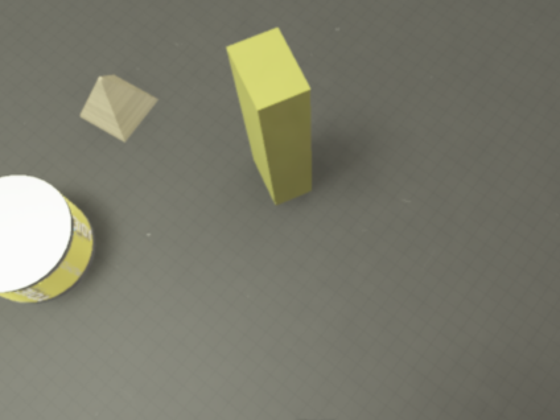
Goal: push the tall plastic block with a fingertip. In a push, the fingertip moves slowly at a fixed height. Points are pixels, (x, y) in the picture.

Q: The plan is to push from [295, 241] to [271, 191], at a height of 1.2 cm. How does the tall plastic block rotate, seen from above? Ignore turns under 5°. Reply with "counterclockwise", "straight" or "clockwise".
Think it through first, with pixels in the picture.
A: In the picture, it goes mostly up.
The center of mass is at [276, 131]. Projected to the push's height, it's at [281, 166].
The push's line passes left of the center of mass.
Pushing up, left of the center of mass, turns it clockwise.
Answer: clockwise
